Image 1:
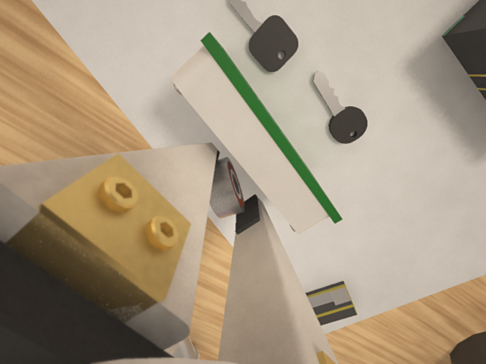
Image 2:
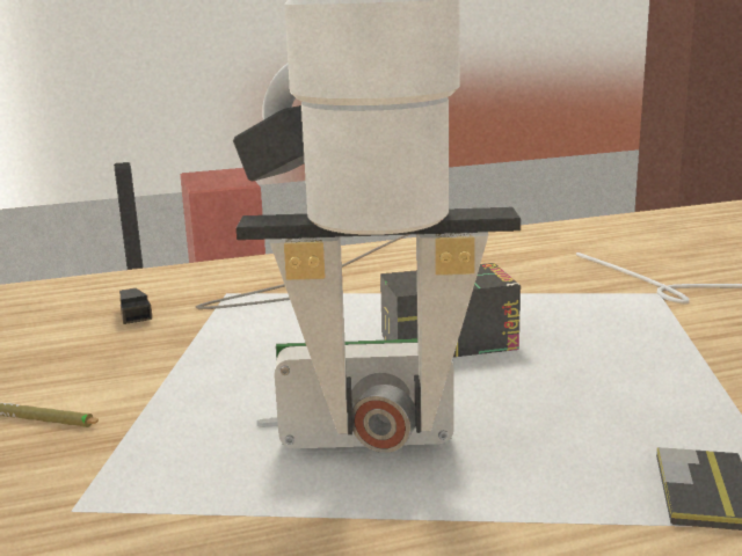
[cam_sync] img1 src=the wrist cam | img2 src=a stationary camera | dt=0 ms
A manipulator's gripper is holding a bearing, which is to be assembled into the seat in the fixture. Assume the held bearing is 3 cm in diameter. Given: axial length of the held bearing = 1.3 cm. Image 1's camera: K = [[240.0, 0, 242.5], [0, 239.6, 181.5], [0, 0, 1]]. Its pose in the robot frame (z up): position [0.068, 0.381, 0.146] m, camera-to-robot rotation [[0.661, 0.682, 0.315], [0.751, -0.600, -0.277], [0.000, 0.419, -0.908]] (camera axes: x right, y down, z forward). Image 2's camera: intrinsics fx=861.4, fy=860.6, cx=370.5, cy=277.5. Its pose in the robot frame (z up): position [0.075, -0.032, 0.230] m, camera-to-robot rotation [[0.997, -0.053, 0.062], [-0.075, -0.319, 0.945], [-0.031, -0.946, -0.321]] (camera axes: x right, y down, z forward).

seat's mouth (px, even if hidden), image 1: (254, 163)
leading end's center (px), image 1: (236, 184)
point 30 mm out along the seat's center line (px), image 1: (209, 195)
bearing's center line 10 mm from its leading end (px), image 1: (218, 189)
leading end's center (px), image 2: (387, 412)
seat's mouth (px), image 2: (380, 400)
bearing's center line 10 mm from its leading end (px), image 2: (381, 422)
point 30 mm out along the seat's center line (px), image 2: (382, 429)
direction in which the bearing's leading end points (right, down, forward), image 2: [0.31, -0.30, 0.90]
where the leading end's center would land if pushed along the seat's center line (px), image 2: (386, 399)
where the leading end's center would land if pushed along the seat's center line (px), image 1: (257, 168)
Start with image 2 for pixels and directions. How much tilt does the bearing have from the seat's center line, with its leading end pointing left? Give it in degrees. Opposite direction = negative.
-19
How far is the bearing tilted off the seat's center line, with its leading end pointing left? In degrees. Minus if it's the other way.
-19
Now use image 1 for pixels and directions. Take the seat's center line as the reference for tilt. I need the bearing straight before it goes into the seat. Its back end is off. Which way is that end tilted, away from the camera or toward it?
Toward the camera.
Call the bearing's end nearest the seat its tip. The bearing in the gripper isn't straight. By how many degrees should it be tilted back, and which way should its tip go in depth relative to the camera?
7°, tip toward the camera
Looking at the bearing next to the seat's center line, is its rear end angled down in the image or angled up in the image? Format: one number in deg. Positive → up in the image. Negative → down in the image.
+18
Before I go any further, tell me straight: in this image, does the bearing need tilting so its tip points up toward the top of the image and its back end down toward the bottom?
Yes
